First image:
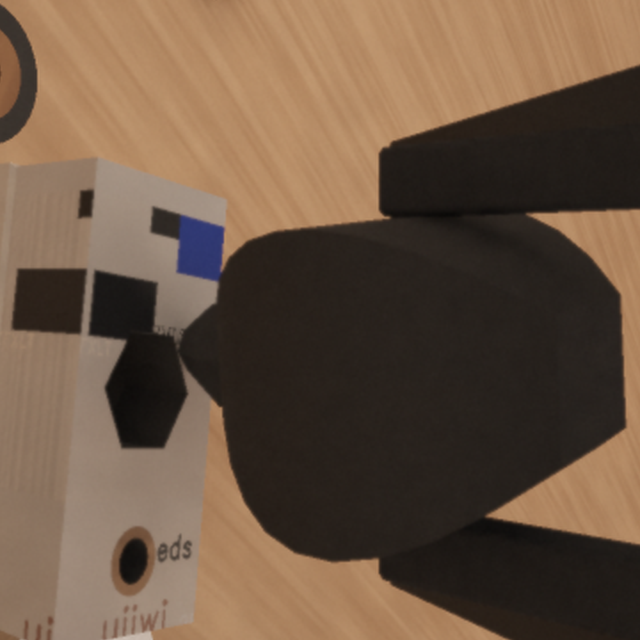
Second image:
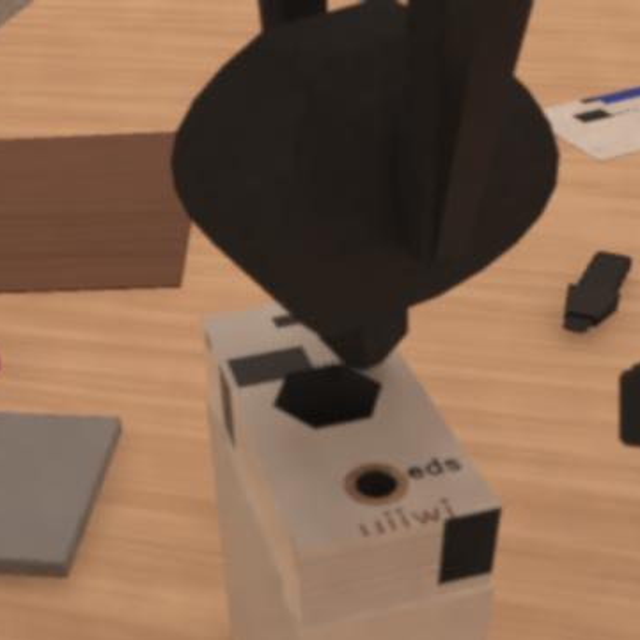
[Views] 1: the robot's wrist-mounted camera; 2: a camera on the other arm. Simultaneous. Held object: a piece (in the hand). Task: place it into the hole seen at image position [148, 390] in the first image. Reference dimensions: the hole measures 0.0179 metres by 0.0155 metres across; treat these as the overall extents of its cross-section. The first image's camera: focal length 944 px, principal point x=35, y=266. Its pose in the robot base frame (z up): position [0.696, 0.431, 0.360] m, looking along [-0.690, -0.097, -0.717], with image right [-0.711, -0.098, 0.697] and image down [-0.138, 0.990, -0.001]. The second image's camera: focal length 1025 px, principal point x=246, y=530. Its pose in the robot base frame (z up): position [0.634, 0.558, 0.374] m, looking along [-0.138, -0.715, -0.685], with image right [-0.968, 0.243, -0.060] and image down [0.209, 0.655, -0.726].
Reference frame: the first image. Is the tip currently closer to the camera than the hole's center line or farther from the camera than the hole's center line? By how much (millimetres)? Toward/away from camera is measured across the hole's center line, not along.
farther, 8.0 mm
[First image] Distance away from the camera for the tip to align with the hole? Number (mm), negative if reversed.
-8.0
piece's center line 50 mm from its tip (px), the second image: x=353, y=31
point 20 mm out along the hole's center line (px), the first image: x=279, y=406
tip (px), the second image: x=363, y=359
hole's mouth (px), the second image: x=327, y=395
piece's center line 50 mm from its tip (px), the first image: x=585, y=374
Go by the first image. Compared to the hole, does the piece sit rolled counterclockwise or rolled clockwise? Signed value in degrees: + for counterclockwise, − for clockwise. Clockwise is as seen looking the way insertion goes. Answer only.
+13.0
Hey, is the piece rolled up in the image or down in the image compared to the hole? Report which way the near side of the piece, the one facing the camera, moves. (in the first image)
down
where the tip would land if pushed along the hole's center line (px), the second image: x=363, y=363
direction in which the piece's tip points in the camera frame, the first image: [-0.66, 0.01, 0.75]
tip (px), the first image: x=192, y=348
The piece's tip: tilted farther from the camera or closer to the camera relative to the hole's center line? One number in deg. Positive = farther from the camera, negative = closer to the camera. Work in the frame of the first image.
+2.6
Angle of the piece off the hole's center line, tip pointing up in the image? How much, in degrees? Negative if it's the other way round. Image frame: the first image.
-0.2
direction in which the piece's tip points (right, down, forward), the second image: [0.10, 0.72, 0.69]
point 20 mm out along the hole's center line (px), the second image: x=327, y=280
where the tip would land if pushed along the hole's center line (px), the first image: x=187, y=347
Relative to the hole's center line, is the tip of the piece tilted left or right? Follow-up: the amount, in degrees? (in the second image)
right, 2.5°
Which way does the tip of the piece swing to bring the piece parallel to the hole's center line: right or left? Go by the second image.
left
